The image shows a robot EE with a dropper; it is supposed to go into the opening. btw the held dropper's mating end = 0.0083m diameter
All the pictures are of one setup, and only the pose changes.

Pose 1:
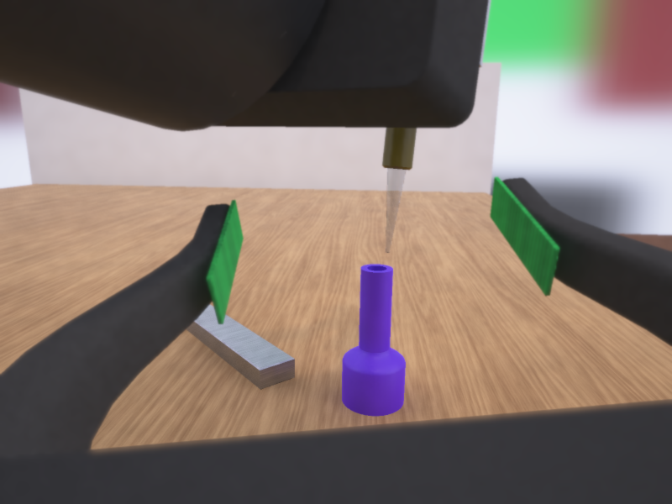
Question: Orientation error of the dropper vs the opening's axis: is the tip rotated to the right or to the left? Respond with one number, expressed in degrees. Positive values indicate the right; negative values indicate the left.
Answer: -4.1
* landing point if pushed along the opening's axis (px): (386, 268)
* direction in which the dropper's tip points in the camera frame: [-0.09, 0.98, 0.18]
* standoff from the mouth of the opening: 7.6 mm

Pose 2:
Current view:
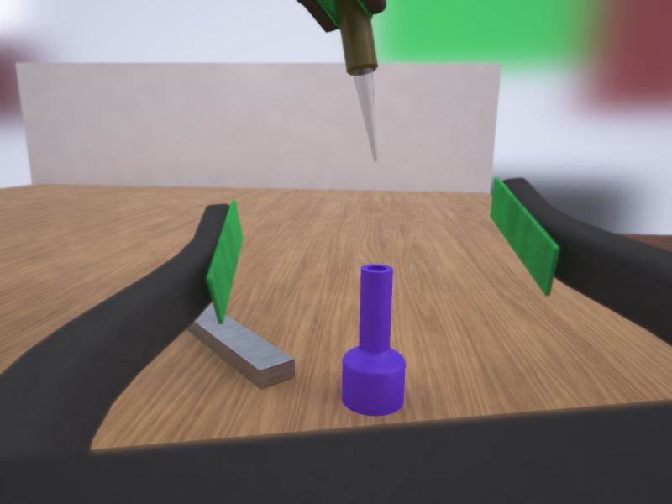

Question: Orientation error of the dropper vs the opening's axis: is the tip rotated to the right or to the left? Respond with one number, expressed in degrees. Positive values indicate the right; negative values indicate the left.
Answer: 10.5
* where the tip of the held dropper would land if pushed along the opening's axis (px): (372, 270)
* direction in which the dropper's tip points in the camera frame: [0.16, 0.98, 0.09]
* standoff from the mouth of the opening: 48.5 mm

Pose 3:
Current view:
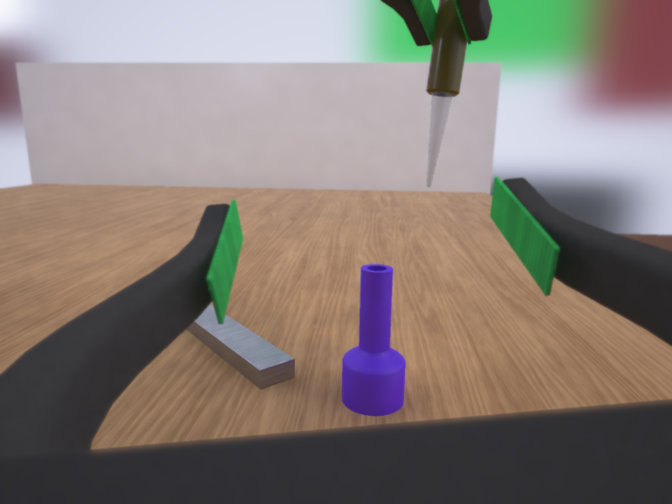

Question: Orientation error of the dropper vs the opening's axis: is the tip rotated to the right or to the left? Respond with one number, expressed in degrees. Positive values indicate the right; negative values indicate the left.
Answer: -5.4
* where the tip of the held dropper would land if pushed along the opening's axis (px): (423, 274)
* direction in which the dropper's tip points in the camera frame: [-0.11, 0.98, 0.17]
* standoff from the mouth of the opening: 38.2 mm

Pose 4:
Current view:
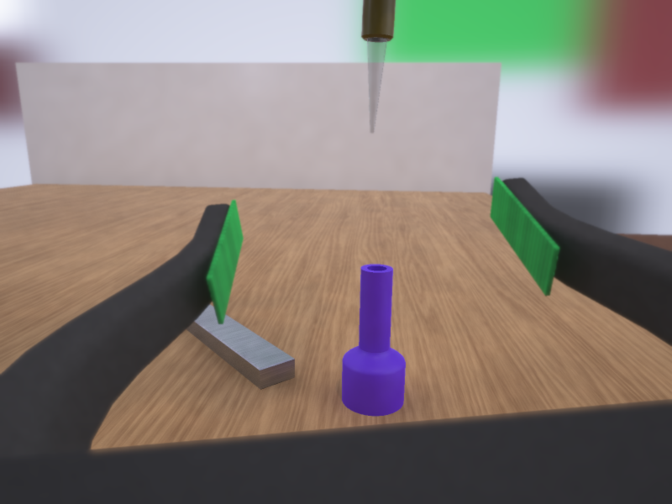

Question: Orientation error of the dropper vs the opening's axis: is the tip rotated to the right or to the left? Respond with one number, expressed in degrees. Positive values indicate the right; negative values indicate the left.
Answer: -1.6
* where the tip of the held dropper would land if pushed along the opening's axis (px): (368, 266)
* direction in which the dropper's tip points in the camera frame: [-0.04, 0.97, 0.25]
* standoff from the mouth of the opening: 60.1 mm
